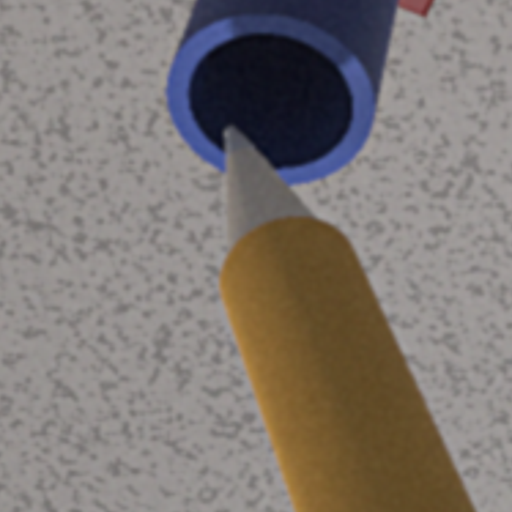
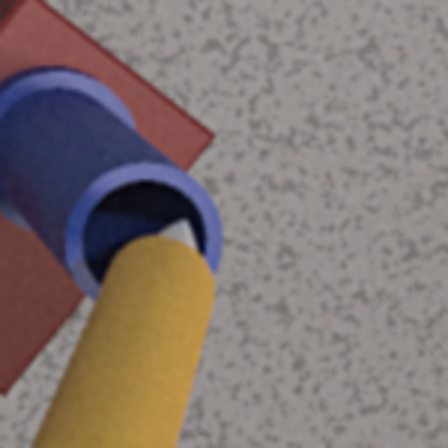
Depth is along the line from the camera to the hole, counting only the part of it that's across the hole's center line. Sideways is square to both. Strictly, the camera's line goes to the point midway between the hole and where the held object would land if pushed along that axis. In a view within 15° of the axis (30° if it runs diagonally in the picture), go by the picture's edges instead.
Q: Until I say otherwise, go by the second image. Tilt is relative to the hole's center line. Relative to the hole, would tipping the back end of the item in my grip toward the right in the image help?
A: Yes
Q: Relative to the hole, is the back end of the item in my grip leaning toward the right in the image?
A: No
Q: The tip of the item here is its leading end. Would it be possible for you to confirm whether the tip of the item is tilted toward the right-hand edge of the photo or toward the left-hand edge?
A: It is tilted toward the right-hand edge.
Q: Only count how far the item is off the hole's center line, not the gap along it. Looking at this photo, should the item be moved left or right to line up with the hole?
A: It should be moved left.
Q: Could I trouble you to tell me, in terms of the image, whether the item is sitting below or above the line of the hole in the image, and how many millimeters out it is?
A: Above, 2 mm
